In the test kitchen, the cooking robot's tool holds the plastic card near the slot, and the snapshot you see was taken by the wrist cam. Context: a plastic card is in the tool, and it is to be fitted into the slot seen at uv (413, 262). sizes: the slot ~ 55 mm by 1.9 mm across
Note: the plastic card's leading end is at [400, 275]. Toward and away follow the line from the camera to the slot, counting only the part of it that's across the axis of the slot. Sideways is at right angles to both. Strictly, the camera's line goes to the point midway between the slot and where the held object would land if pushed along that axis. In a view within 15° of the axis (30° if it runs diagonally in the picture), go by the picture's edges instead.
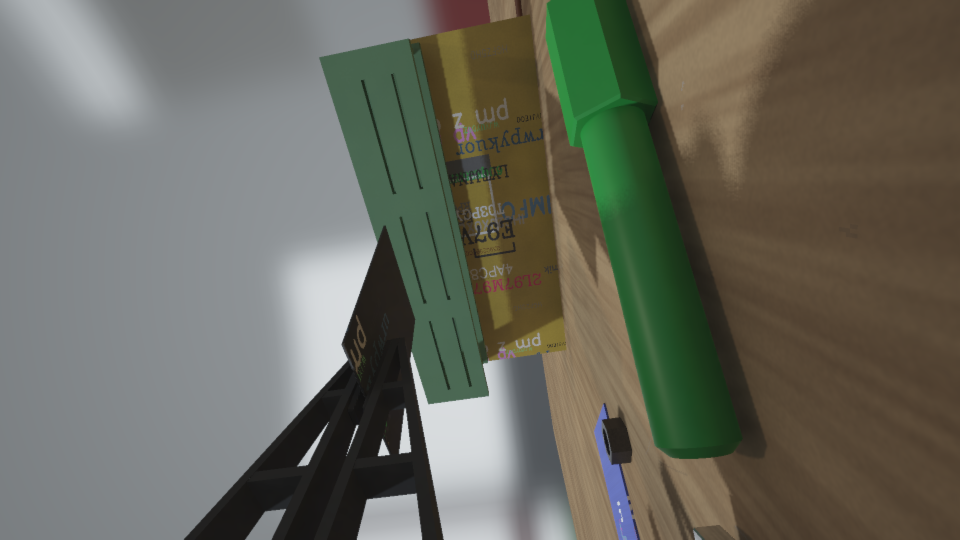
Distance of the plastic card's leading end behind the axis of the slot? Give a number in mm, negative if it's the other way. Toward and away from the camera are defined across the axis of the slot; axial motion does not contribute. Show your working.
Tip at [400, 275], slot at [413, 262]
Gap along the axis ≈ 30.5 mm
Pushed straight in, it lands at [410, 250]
Its miss has a component of 10.1 px toward the viewer
Scale that way ≈ 1.6 px/mm
Offset = 10.1 / 1.6 = 6.3 mm
So: -6.3
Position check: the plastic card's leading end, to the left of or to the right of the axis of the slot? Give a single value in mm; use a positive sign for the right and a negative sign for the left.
-4.1
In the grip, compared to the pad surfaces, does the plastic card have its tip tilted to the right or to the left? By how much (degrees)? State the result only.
Left, 3°
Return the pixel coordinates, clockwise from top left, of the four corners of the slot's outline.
[399, 217], [402, 217], [426, 302], [423, 303]
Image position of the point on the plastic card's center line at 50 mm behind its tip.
[387, 339]
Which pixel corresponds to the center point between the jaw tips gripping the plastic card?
[386, 347]
